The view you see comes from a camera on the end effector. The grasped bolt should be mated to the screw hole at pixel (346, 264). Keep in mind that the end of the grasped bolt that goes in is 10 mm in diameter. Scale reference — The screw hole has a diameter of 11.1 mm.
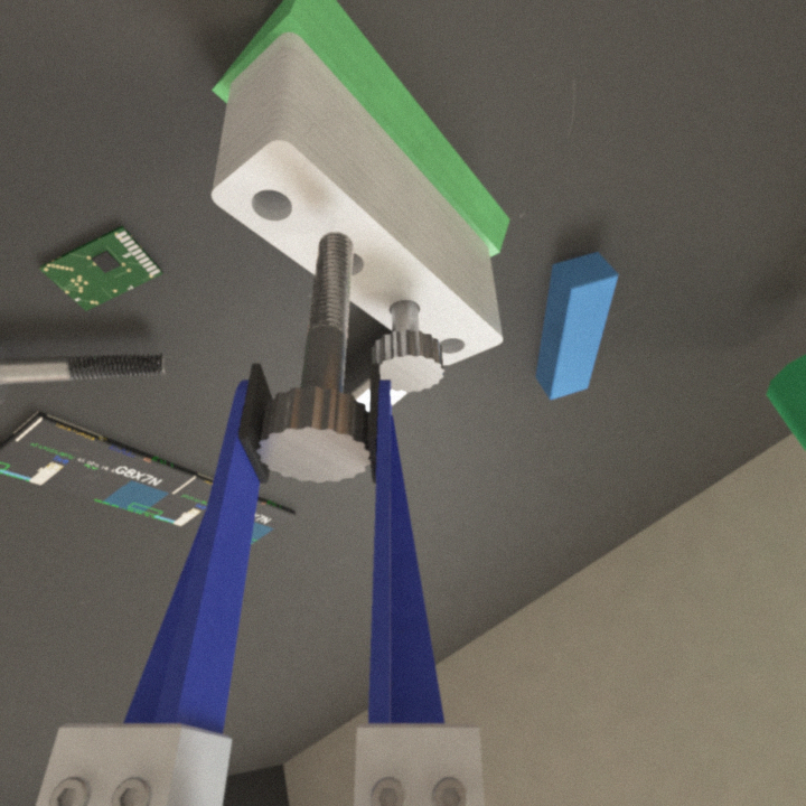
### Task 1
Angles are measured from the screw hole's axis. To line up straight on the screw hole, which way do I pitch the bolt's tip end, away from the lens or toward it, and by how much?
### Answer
Toward the lens, 6°

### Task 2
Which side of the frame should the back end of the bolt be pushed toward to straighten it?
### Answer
Right

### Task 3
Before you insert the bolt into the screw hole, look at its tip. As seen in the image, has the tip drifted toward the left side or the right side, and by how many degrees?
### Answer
The right side, 3 degrees

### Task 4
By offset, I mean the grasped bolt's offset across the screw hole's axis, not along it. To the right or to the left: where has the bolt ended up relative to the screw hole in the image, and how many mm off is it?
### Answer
To the left, 3.1 mm

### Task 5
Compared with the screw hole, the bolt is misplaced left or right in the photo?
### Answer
Left

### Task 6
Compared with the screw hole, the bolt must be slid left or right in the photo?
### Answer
Right

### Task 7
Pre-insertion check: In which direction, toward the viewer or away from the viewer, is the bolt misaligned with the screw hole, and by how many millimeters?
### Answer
Toward the viewer, 18.0 mm
